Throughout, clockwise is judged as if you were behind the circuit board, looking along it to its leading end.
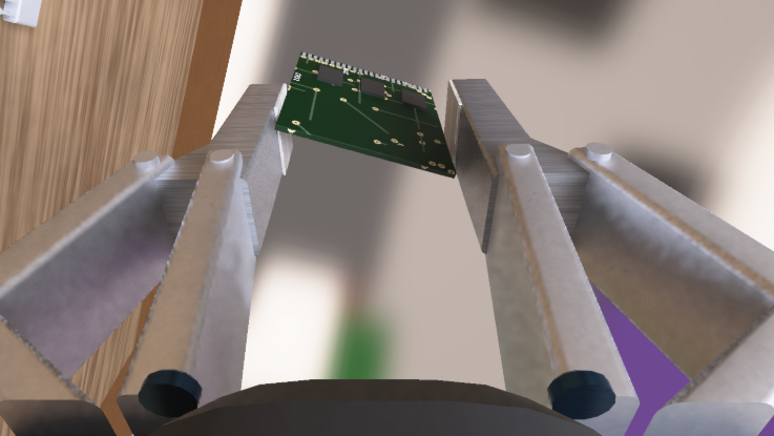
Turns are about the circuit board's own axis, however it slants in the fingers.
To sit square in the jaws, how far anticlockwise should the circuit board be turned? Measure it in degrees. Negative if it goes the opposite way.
19
